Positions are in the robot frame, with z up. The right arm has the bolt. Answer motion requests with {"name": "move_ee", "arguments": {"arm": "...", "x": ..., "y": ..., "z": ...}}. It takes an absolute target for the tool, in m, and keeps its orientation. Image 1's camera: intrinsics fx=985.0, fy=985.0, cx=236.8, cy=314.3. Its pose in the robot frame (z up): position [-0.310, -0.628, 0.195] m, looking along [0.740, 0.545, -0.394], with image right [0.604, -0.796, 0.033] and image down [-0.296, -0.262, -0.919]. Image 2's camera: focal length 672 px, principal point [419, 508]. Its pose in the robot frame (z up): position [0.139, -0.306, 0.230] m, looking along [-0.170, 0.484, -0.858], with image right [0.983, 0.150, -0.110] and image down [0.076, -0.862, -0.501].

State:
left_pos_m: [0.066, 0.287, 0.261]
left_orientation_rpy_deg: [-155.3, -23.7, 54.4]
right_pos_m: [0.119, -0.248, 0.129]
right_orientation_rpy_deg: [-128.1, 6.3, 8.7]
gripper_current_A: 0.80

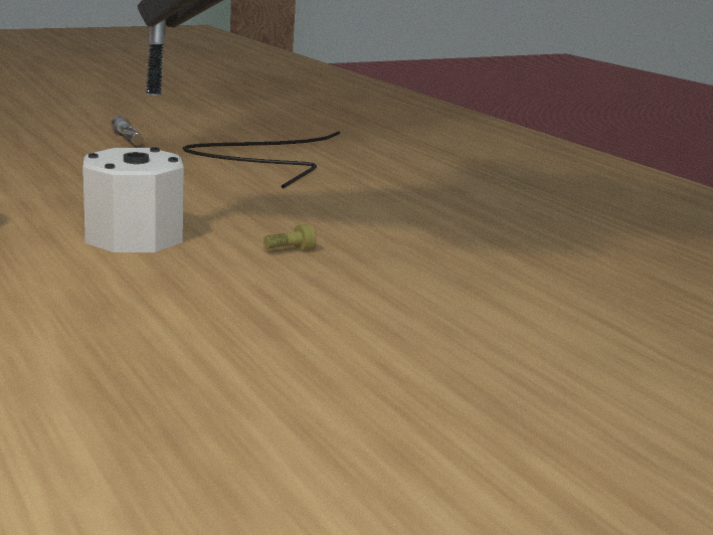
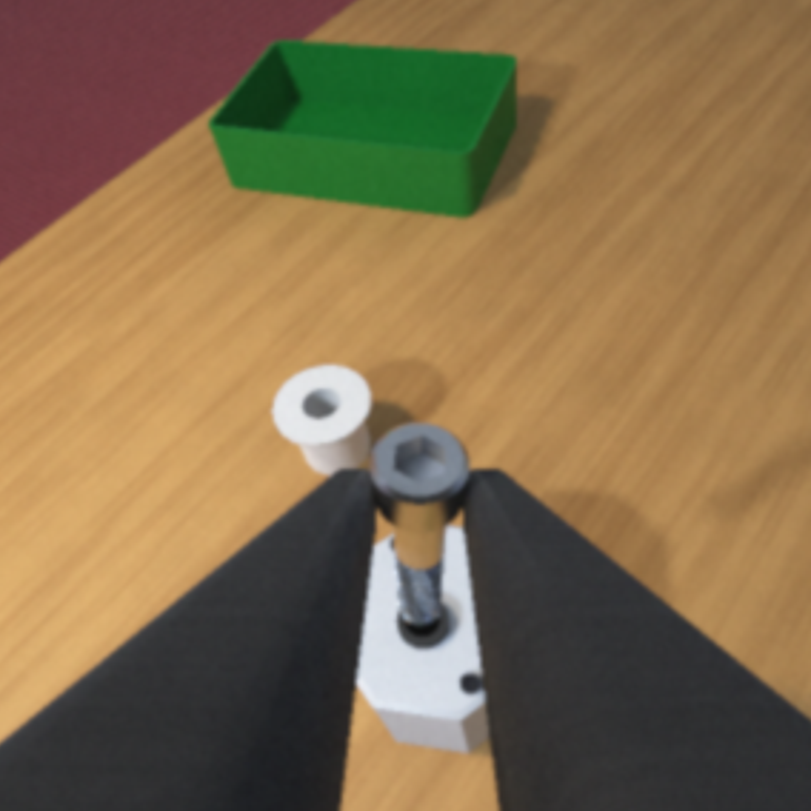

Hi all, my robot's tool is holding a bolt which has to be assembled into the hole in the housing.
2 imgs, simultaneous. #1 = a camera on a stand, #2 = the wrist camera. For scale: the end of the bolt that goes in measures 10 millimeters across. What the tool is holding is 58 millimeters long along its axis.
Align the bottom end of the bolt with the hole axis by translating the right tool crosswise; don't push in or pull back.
{"name": "move_ee", "arguments": {"arm": "right", "x": 0.114, "y": -0.238, "z": 0.129}}
